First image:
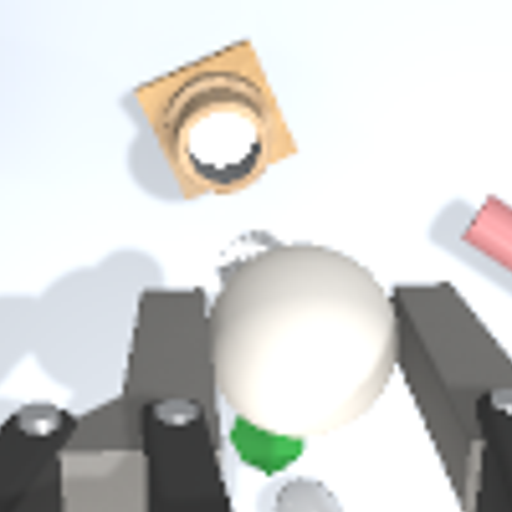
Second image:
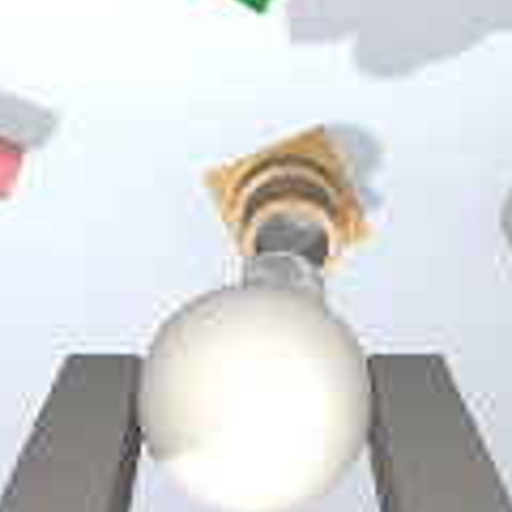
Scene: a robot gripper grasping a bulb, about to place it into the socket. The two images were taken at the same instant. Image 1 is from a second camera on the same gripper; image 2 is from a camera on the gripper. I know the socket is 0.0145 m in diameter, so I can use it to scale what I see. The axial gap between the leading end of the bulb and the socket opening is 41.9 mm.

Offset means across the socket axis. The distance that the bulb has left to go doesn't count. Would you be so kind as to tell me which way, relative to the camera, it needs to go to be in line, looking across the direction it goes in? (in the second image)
Away from the camera

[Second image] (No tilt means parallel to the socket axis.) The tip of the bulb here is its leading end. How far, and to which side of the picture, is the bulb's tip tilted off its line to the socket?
7° to the right

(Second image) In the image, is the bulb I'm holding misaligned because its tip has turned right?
Yes
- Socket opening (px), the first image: (224, 148)
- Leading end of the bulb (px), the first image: (257, 267)
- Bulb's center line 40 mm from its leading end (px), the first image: (318, 367)
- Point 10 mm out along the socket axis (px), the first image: (227, 161)
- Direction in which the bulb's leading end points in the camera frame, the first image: [-0.13, -0.36, 0.93]
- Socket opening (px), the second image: (291, 247)
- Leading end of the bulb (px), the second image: (281, 291)
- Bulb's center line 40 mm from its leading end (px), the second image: (243, 442)
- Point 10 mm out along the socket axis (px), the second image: (293, 268)
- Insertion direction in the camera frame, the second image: [0.00, -0.41, 0.91]
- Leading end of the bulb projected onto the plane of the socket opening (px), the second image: (275, 198)
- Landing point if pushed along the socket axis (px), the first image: (239, 195)

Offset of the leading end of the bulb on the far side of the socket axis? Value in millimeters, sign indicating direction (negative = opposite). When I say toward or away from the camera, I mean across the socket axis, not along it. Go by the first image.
10.4

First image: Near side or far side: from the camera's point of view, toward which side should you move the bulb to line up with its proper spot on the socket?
Near side

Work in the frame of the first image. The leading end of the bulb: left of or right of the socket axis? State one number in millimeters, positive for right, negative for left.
0.9
